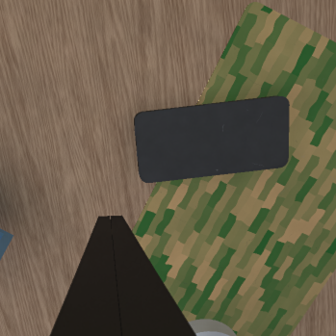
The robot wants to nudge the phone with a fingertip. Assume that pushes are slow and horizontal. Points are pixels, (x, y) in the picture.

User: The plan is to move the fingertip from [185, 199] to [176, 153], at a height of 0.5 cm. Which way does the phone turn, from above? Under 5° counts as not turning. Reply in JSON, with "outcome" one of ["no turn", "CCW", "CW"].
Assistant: {"outcome": "CW"}
